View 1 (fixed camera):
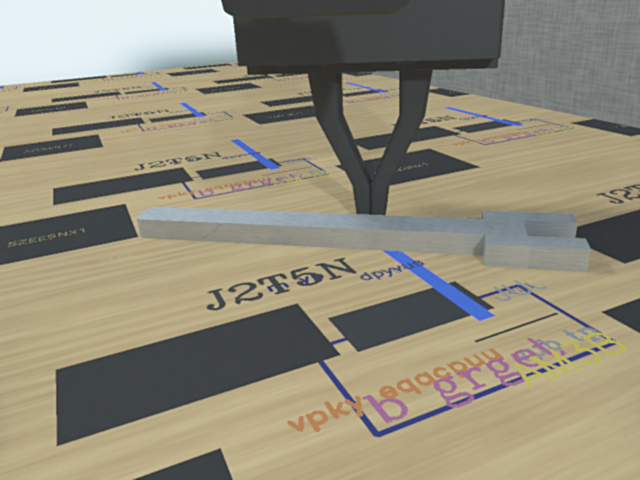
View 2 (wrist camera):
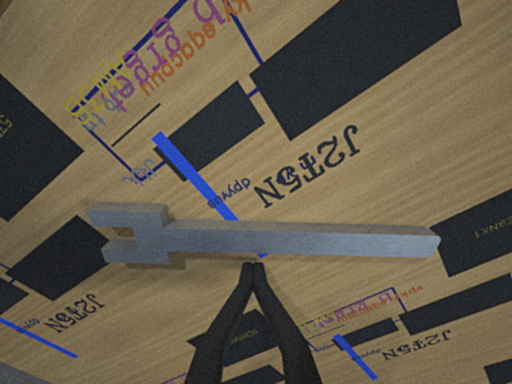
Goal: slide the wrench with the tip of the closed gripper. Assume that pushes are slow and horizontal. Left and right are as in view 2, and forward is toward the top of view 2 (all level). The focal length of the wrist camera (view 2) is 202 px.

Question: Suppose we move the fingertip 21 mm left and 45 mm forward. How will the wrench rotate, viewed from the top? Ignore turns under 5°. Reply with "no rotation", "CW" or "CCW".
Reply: CW
